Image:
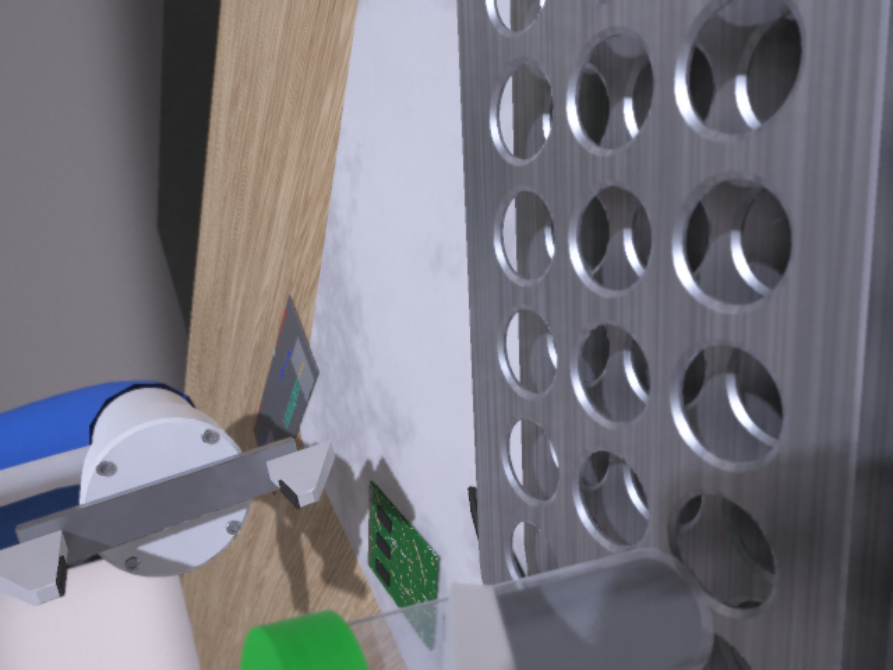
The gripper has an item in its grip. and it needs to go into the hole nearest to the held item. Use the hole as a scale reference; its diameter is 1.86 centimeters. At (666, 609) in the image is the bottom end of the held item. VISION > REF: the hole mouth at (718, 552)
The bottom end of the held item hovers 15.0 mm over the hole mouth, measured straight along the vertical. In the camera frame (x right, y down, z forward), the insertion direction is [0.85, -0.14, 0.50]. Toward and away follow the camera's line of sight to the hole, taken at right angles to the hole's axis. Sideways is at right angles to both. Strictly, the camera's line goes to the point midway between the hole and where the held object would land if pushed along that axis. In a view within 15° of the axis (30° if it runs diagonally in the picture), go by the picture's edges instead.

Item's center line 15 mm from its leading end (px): (591, 633)
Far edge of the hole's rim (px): (683, 570)
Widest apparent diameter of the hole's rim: 127 px
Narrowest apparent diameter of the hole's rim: 83 px
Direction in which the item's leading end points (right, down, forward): [0.85, -0.01, 0.53]
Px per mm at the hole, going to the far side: 4.5
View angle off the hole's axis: 45°
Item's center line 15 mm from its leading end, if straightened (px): (590, 646)
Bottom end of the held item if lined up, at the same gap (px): (653, 582)
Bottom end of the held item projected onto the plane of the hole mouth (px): (731, 577)

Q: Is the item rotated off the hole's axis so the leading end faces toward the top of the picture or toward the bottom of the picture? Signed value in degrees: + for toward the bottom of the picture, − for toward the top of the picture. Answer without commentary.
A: 5

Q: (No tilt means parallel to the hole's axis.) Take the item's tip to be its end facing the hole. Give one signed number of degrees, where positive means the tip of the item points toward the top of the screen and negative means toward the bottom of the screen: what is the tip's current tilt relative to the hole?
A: -5

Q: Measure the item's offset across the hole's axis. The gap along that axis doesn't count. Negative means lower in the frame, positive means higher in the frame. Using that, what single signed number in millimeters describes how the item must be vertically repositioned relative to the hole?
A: +3.9 mm

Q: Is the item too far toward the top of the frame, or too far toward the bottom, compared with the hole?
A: Too far toward the bottom

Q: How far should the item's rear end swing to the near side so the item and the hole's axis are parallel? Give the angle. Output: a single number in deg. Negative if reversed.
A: -5

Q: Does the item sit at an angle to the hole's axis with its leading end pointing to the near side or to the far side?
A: Far side
